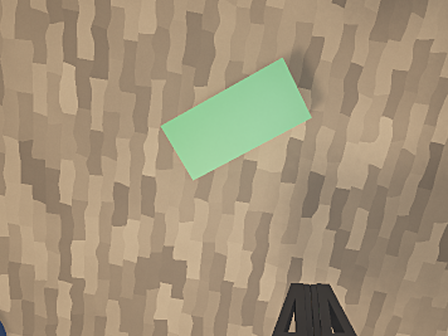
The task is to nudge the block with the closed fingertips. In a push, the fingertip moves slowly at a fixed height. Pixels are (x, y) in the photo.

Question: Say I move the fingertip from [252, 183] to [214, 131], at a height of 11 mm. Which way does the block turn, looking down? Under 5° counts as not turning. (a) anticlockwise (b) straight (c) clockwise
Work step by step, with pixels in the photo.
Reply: In the photo, it goes mostly up.
The center of mass is at [240, 120].
The push's line passes left of the center of mass.
Pushing up, left of the center of mass, turns it clockwise.
Answer: c
